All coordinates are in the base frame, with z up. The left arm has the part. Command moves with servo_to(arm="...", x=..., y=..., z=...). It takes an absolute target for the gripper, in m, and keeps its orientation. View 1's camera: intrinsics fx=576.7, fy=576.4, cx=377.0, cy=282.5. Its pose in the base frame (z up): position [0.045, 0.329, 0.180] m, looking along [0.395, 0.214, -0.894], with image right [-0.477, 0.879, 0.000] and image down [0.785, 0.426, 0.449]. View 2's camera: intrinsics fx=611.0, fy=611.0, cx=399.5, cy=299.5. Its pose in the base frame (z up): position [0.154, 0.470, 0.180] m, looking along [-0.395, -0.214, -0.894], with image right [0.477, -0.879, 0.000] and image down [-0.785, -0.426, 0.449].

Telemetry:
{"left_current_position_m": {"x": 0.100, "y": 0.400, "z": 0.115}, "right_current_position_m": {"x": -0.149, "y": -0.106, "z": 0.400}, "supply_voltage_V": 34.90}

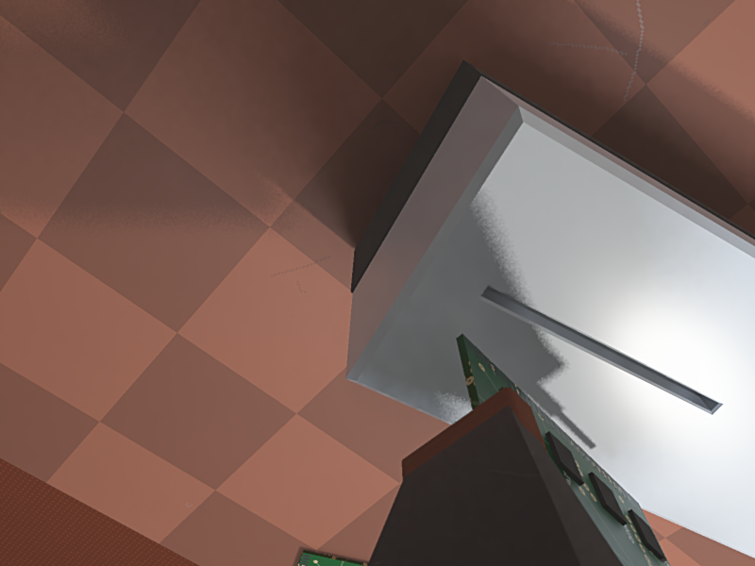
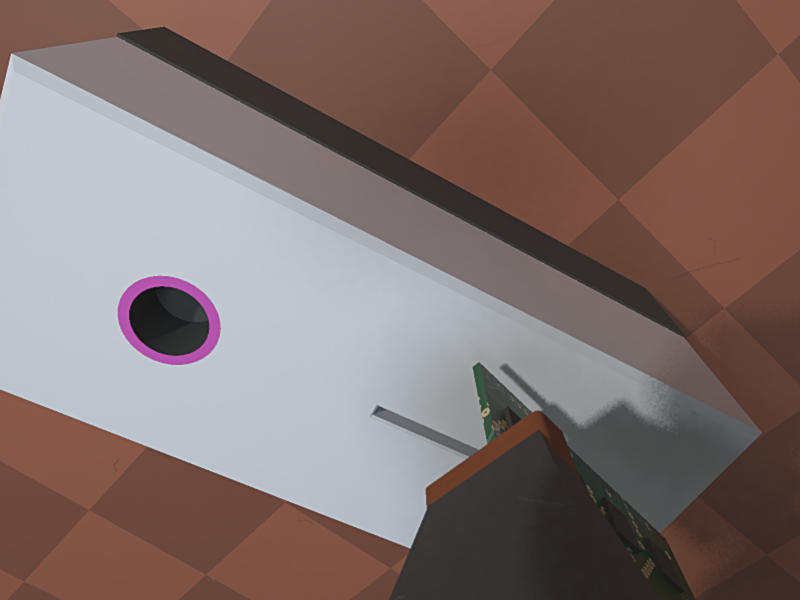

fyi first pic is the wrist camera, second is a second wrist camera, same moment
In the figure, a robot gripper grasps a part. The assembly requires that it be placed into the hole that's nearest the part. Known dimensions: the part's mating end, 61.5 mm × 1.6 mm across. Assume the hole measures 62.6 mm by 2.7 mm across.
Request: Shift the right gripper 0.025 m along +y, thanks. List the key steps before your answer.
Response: Now at {"x": -0.149, "y": -0.106, "z": 0.400}
Move by {"x": 0.000, "y": 0.025, "z": 0.000}
x: -0.149 + 0.000 = -0.149
y: -0.106 + 0.025 = -0.081
z: 0.400 + 0.000 = 0.400
So: servo_to(arm="right", x=-0.149, y=-0.081, z=0.400)

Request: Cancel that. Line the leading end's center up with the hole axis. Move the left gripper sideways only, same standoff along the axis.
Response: servo_to(arm="left", x=0.084, y=0.406, z=0.115)
